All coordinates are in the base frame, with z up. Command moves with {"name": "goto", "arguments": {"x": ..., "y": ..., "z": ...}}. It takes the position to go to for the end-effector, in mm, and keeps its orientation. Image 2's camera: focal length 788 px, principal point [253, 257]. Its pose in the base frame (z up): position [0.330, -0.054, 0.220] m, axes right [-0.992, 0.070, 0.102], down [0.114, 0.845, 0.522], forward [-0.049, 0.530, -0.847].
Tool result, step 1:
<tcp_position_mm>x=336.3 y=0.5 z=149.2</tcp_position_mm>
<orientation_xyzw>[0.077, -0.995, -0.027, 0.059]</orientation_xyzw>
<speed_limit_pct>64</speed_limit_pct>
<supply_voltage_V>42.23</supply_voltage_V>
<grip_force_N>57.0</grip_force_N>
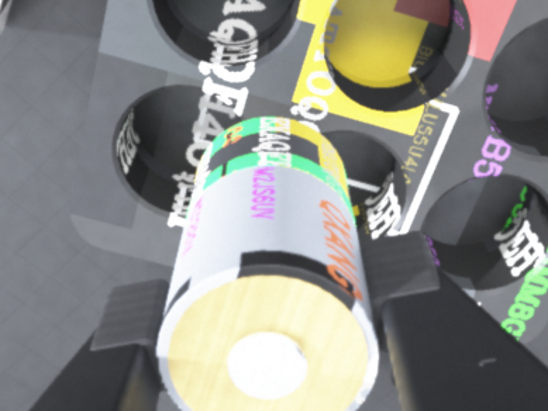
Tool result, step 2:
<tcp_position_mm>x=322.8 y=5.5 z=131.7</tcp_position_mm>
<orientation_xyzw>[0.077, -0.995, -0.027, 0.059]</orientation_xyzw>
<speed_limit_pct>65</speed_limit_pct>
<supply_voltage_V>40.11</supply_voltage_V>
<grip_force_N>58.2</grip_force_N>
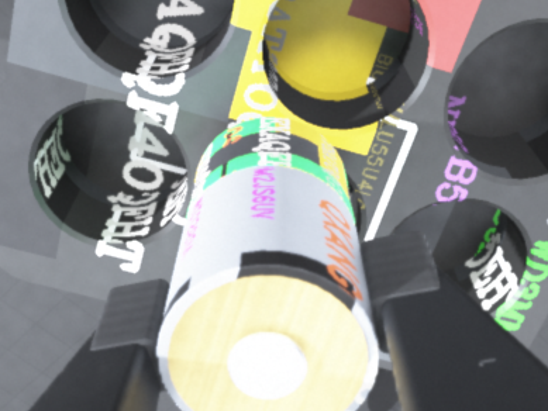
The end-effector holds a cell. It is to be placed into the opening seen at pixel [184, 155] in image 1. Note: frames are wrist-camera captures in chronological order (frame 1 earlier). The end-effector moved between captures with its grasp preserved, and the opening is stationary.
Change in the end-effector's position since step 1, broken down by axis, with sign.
x=-13.5 y=5.0 z=-17.5
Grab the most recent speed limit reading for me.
65%
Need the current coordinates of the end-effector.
x=322.8 y=5.5 z=131.7
